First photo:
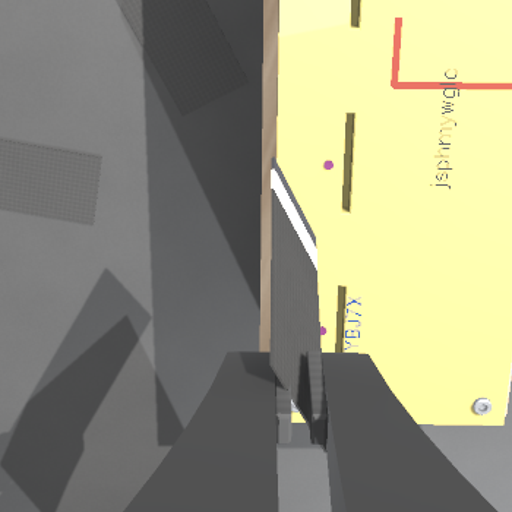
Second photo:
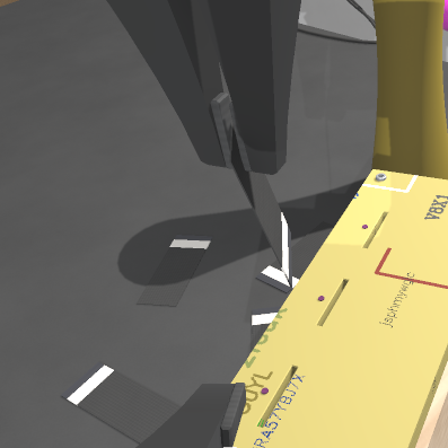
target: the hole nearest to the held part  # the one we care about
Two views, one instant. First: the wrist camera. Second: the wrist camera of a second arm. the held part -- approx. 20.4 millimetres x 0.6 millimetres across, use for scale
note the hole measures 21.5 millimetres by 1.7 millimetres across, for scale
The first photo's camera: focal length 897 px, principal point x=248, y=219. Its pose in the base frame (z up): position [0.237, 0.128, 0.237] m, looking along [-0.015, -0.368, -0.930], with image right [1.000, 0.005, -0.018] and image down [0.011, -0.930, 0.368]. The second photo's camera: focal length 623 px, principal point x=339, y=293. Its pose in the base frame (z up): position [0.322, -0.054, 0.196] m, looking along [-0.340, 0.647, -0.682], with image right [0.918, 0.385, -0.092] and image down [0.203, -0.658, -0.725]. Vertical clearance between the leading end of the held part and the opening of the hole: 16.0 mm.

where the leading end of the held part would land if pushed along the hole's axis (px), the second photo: x=298, y=297
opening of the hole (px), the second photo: x=332, y=301
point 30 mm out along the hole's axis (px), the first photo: x=362, y=218
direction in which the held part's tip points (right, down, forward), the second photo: [0.20, 0.53, 0.83]

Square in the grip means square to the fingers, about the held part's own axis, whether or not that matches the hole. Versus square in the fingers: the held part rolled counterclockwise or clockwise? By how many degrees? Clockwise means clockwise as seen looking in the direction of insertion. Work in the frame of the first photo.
25 deg counterclockwise
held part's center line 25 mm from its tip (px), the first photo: x=296, y=285
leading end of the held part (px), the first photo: x=294, y=198

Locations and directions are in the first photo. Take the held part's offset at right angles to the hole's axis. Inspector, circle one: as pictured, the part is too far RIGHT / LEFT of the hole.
Left

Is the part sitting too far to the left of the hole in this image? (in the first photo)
Yes
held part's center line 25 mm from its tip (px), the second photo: x=266, y=205

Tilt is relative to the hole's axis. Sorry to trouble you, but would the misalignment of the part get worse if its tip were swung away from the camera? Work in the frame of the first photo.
No

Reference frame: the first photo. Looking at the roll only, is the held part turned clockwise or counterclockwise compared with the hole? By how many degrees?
25 deg counterclockwise

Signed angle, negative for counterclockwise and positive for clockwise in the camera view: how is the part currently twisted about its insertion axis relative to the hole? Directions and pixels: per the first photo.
-25°
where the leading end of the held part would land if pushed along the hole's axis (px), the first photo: x=292, y=171
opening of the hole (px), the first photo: x=347, y=164
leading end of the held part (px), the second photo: x=290, y=259
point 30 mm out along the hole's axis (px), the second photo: x=322, y=225

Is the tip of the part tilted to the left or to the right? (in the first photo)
The tip is tilted to the right.
